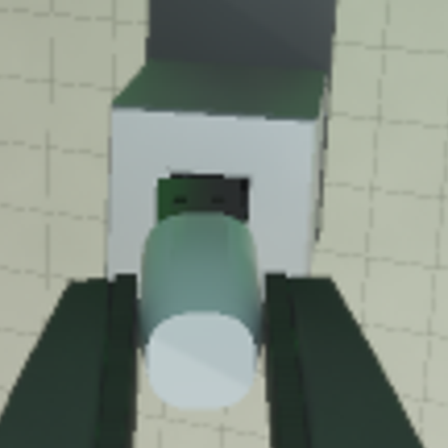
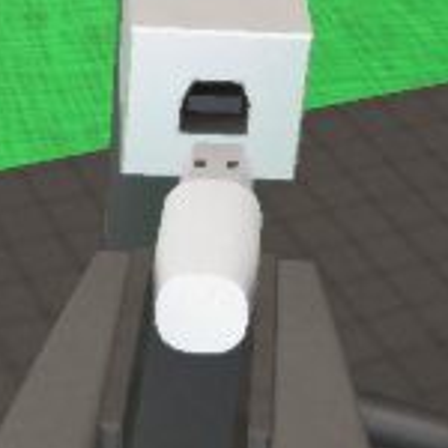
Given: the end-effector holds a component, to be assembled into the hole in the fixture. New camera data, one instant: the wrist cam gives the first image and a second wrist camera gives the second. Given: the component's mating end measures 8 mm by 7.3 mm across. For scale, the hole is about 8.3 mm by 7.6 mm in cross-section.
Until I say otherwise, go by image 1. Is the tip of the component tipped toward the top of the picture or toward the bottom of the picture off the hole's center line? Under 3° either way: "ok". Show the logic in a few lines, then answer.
Tip at (199, 213)
30 mm back along its center line: (201, 356)
If it were straight, that would be at (159, 305)
The difference has a component of 52.2 px toward the bottom of the picture
At about 11.91 px/mm, that's 52.2 / 11.91 = 4.4 mm
Its rear end leans asin(4.4 / 30) = 8° that way, so its tip points toward the top of the picture
So: up
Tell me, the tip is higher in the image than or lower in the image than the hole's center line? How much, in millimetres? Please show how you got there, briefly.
Tip at (199, 213), hole at (208, 210)
Gap along the axis ≈ 9.9 mm
Pushed straight in, it lands at (209, 189)
Its miss has a component of 20.8 px toward the top of the picture
Scale that way ≈ 9.48 px/mm
Offset = 20.8 / 9.48 = 2.2 mm
So: higher, 2.2 mm
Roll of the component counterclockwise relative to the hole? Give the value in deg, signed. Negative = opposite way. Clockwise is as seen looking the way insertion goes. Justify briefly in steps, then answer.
Across its tip, its midline runs from (157, 213) to (240, 212)
Matched to the hole, that would run from (157, 211) to (240, 214)
So it's rolled about 3° counterclockwise
So: +3
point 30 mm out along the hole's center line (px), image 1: (173, 295)
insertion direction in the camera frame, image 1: [0.11, -0.29, 0.95]
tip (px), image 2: (217, 171)
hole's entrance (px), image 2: (214, 107)
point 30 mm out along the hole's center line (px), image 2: (230, 266)
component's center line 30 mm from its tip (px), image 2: (202, 309)
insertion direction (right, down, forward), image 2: [-0.06, -0.50, 0.86]
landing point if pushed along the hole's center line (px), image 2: (213, 123)
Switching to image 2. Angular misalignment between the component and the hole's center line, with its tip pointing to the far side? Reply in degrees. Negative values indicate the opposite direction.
+9
